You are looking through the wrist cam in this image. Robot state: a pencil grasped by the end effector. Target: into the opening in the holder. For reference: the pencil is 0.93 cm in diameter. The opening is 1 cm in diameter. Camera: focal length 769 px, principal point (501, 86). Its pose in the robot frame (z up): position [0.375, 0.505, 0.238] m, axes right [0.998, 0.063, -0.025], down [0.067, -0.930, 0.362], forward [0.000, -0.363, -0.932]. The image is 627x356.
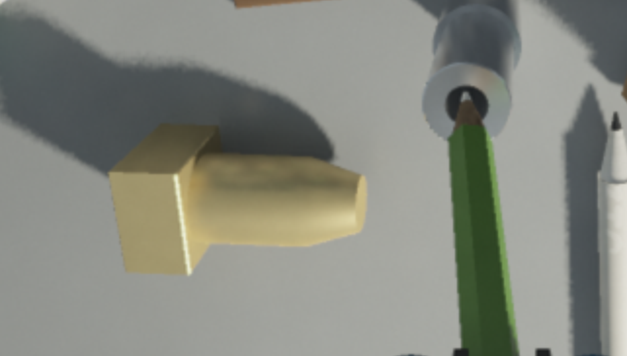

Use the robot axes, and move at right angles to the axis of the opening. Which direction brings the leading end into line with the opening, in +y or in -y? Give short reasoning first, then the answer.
Move right ≈ 0.7 mm, along [0.99, -0.12, 0.00]
Move away from the camera ≈ 4.8 mm, along [-0.12, -0.99, 0.00]
y: 0.7 × -0.12 + 4.8 × -0.99 = -4.8 mm
So: -y

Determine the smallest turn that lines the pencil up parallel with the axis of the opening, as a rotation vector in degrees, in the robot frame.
[-18, -8, 0]

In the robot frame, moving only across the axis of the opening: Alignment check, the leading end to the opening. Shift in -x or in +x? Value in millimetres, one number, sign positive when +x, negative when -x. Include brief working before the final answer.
Move right ≈ 0.7 mm, along [0.99, -0.12, 0.00]
Move away from the camera ≈ 4.8 mm, along [-0.12, -0.99, 0.00]
x: 0.7 × 0.99 + 4.8 × -0.12 = 0.1 mm
So: 0.1

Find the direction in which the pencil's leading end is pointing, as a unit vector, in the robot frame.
[-0.14, 0.31, -0.94]

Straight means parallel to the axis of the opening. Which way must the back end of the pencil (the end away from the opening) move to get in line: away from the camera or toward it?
Toward it

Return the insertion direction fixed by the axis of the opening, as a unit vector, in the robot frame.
[0.00, 0.00, -1.00]

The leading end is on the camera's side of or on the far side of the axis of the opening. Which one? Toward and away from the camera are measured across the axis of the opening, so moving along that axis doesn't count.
camera's side

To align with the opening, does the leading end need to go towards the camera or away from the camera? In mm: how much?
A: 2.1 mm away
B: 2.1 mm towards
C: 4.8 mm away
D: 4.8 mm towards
C
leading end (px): (465, 93)
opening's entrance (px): (466, 105)
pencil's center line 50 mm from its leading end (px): (484, 287)
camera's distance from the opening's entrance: 17.3 cm
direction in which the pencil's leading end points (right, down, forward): [-0.10, -0.64, 0.76]
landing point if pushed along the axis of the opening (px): (467, 85)
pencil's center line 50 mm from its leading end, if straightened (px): (443, 212)
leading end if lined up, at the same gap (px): (465, 114)
